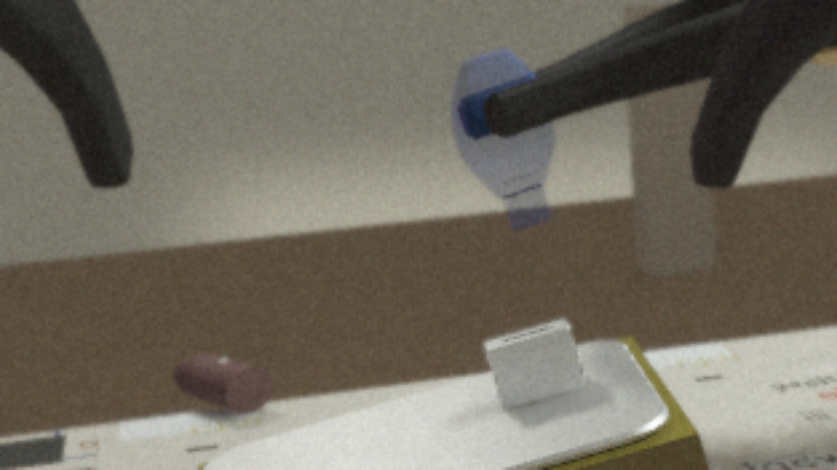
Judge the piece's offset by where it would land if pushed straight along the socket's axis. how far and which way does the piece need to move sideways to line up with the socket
7.2 mm left

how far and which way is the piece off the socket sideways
7.2 mm right

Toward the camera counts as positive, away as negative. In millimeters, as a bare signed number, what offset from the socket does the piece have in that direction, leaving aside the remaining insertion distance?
-51.2

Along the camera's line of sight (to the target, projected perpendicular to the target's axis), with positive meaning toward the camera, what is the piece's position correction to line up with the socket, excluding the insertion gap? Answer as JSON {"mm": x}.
{"mm": 51.2}
